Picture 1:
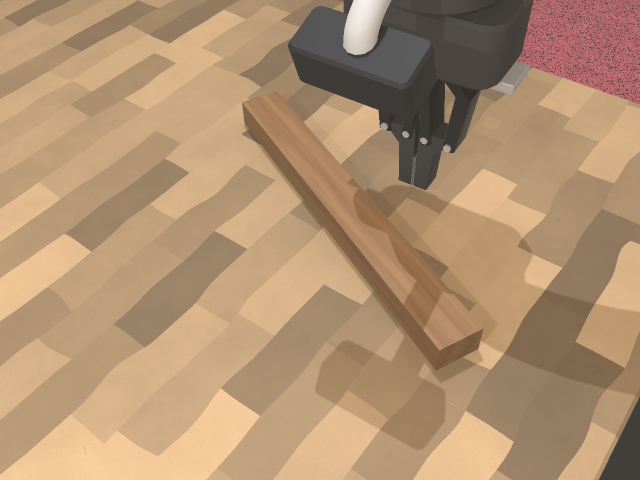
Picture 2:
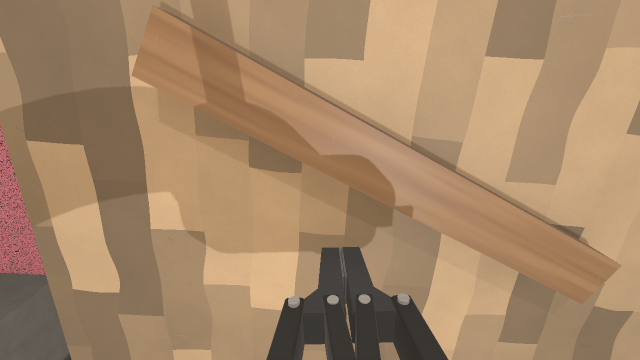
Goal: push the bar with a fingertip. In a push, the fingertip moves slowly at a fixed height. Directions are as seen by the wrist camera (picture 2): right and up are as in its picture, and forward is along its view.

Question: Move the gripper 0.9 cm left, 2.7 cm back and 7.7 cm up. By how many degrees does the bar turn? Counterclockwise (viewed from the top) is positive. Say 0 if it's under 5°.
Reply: -17
